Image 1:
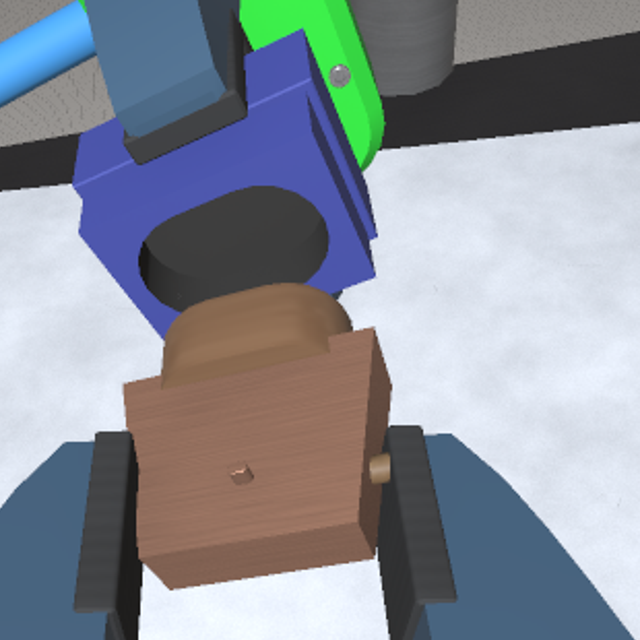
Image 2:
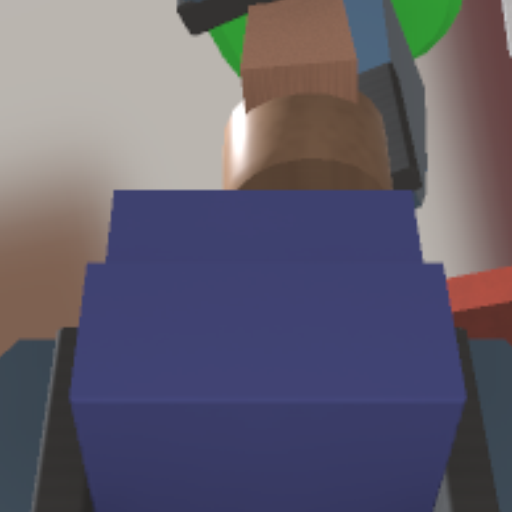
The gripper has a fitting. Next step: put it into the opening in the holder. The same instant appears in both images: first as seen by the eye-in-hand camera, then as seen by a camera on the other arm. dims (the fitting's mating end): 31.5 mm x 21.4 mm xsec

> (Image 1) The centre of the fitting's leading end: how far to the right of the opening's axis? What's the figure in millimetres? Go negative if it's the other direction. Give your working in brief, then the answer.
Leading end at (257, 336), opening at (233, 256)
Gap along the axis ≈ 13.4 mm
Pushed straight in, it lands at (254, 281)
Its miss has a component of 20.1 px to the right
Scale that way ≈ 5.81 px/mm
Offset = 20.1 / 5.81 = 3.5 mm
=> +3.5
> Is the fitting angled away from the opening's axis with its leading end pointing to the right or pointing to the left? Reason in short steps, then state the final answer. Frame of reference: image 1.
Leading end at (257, 336)
30 mm back along its center line: (257, 488)
If it were straight, that would be at (266, 486)
The difference has a component of 9.7 px to the left
At about 7.0 px/mm, that's 9.7 / 7.0 = 1.4 mm
Its rear end leans asin(1.4 / 30) = 3° that way, so its leading end points to the right
=> Right
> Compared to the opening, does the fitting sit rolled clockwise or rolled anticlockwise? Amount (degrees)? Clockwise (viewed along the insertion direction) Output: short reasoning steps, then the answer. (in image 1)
Across its leading end, its midline runs from (175, 355) to (345, 315)
Matched to the opening, that would run from (179, 361) to (342, 309)
So it's rolled about 6° clockwise
=> 6 deg clockwise
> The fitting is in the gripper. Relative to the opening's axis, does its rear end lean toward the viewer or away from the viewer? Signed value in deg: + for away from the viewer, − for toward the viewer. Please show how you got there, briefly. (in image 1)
If it were straight, the fitting would be seen about 45° from end-on
It's seen about 46° from end-on
Its rear end leans 46 - 45 = 1° away from the viewer, so its leading end points toward the viewer
=> +1
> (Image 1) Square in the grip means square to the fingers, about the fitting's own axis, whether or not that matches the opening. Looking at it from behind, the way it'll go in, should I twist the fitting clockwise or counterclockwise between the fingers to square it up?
clockwise
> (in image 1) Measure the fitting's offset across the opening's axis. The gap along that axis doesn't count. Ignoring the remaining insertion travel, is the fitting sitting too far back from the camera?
Yes.
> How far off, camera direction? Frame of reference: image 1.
5.7 mm too far from the camera.
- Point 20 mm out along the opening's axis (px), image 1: (236, 340)
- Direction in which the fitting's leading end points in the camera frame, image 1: [0.00, -0.81, 0.58]
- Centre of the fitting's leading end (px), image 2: (310, 245)
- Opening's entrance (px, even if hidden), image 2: (259, 319)
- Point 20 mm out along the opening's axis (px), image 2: (257, 204)
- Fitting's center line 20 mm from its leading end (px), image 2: (304, 138)
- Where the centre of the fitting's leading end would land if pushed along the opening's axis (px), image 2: (315, 324)
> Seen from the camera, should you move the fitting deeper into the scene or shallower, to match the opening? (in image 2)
Shallower
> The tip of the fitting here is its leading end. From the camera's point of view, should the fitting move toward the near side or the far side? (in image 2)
Toward the near side.
